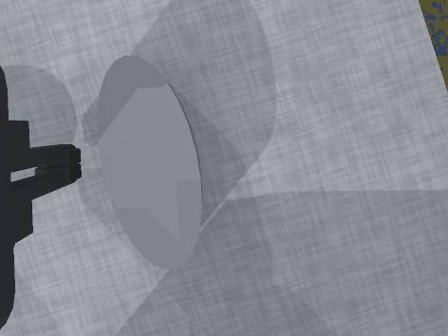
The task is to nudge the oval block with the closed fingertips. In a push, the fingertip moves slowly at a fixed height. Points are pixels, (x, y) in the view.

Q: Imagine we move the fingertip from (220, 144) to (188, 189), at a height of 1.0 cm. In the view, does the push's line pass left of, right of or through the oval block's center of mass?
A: Right of it

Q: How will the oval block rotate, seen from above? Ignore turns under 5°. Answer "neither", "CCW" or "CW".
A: CW
